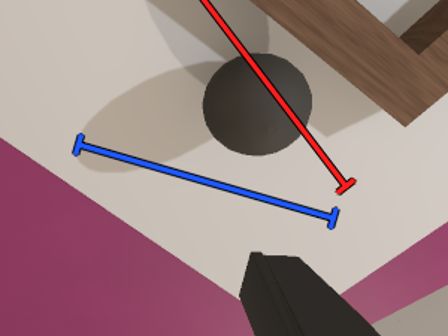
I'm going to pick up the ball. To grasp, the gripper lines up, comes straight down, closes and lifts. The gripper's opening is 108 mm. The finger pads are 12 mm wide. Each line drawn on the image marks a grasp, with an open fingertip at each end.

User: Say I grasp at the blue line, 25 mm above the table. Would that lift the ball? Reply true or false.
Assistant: false
